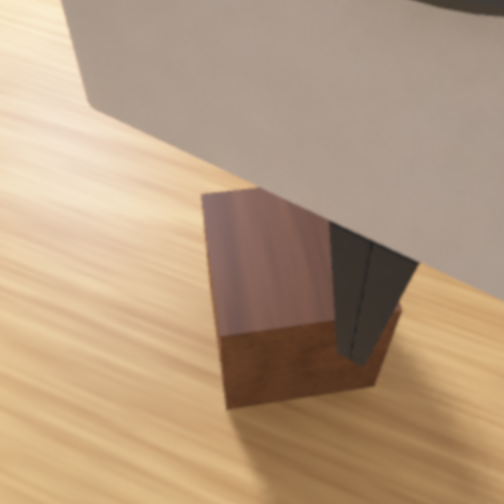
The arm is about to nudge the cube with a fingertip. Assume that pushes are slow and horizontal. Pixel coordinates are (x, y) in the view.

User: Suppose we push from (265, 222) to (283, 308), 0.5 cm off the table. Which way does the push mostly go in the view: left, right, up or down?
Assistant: down

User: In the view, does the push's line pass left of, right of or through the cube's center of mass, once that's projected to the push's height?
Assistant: Through it

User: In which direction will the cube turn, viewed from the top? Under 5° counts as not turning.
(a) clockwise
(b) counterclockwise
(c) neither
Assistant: c
